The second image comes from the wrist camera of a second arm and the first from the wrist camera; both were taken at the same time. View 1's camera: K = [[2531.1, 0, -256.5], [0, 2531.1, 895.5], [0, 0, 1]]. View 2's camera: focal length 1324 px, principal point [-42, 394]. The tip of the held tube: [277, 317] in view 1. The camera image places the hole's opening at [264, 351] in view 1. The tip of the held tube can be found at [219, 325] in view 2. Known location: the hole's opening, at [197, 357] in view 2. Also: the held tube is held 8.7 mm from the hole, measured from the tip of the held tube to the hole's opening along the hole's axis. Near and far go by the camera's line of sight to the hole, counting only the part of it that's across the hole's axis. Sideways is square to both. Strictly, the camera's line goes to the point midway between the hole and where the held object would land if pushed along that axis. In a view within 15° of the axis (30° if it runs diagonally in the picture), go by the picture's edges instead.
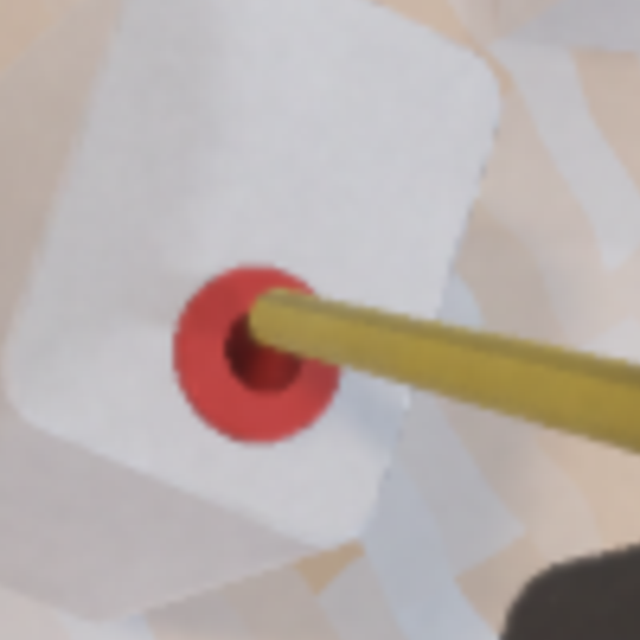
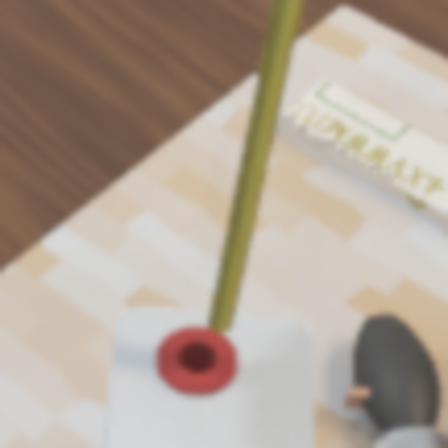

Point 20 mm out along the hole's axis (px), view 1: [383, 290]
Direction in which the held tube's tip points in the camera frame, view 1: [-0.06, -0.28, 0.96]
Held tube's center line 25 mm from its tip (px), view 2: [247, 196]
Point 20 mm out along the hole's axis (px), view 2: [207, 285]
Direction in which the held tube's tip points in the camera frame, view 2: [-0.07, 0.82, 0.57]
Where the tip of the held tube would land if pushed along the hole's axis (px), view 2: [215, 356]
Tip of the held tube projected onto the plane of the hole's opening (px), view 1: [229, 343]
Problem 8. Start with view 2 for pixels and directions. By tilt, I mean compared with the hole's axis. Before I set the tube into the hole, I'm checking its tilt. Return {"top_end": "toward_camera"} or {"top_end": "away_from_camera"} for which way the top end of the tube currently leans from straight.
{"top_end": "away_from_camera"}
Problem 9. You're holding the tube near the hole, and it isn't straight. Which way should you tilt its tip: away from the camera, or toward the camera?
away
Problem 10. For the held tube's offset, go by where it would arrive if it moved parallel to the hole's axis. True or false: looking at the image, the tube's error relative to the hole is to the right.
True
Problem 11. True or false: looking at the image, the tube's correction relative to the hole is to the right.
False
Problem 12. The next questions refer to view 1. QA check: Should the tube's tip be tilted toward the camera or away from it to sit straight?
The tip should be tilted 18° toward the camera.
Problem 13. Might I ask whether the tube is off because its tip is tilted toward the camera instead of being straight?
No
